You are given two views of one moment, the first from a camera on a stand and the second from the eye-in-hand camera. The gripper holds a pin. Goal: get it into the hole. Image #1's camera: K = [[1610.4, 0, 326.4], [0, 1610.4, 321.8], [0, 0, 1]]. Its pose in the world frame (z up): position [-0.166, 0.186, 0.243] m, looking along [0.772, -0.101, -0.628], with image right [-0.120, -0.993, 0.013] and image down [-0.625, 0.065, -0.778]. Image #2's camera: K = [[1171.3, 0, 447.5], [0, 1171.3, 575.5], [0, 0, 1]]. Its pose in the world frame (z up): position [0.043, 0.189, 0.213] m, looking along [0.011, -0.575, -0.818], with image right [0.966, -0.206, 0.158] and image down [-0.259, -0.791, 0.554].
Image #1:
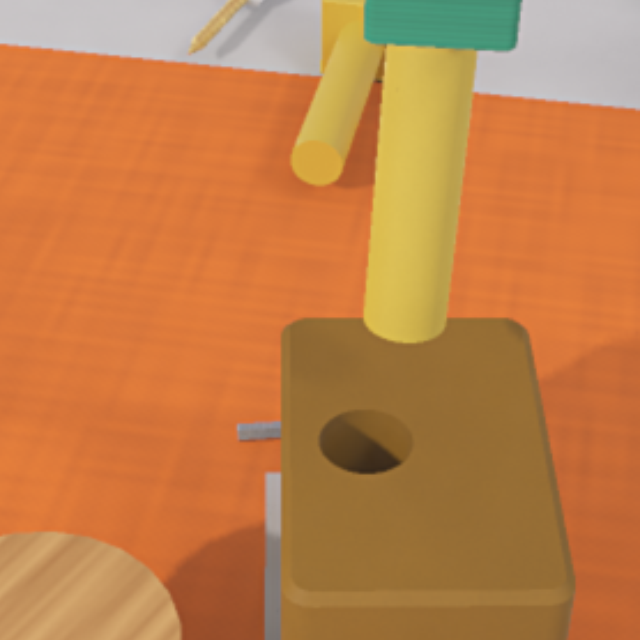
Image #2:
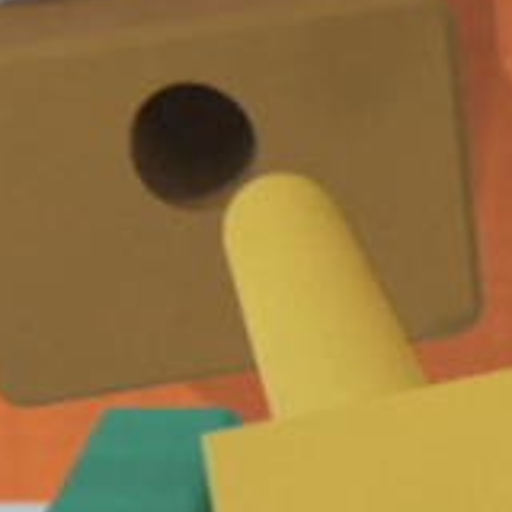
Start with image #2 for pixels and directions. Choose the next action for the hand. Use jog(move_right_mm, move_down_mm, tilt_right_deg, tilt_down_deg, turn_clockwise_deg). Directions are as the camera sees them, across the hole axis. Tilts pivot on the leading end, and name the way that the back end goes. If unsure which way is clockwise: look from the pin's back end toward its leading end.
jog(-9.8, -5.1, -5, -2, 0)
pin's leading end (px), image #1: x=404, y=319
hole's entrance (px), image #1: x=365, y=441
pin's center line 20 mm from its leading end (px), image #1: x=415, y=213
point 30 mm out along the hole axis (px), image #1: x=371, y=299
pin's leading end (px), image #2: x=282, y=233
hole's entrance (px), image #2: x=194, y=149
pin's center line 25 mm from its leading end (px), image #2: x=317, y=320
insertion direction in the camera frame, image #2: [-0.16, -0.55, 0.82]
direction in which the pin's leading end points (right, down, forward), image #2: [-0.25, -0.57, 0.78]
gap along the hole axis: 18.7 mm
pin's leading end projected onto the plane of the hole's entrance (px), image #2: x=276, y=187
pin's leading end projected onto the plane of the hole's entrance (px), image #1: x=399, y=404
